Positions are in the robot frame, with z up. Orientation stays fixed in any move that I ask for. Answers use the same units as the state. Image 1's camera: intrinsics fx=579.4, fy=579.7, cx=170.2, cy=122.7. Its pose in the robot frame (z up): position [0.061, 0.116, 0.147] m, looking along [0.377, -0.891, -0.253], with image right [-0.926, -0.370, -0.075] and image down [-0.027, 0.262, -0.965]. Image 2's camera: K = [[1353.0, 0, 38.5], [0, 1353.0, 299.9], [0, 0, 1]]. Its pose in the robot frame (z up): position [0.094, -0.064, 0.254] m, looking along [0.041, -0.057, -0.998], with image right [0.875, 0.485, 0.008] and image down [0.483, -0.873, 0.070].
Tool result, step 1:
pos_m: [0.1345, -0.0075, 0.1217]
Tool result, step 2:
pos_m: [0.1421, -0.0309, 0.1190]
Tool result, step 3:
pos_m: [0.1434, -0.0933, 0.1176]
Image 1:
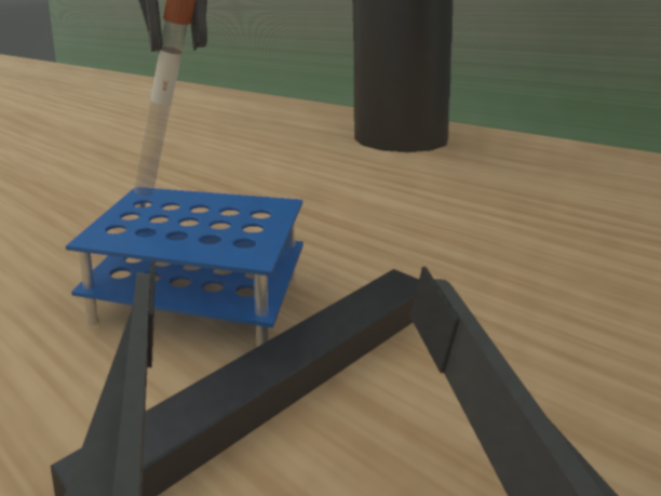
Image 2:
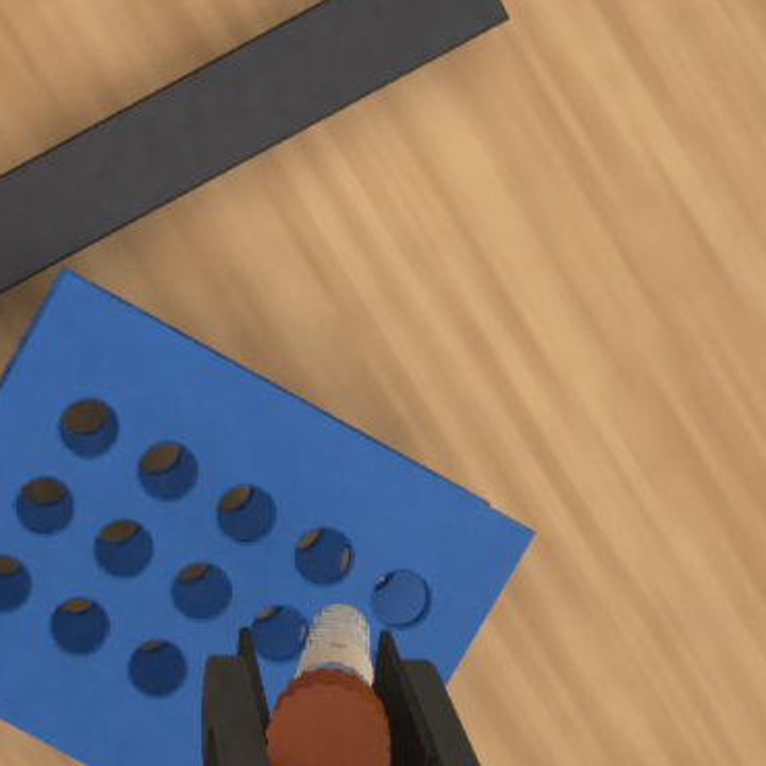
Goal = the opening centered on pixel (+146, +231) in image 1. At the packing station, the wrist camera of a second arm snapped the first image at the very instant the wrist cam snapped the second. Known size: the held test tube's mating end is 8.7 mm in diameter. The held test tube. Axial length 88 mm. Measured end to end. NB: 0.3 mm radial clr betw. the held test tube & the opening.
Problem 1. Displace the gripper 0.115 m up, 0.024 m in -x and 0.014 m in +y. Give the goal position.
[0.1194, -0.0793, 0.2326]

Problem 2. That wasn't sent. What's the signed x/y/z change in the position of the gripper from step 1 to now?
[0.0089, -0.0858, -0.0041]
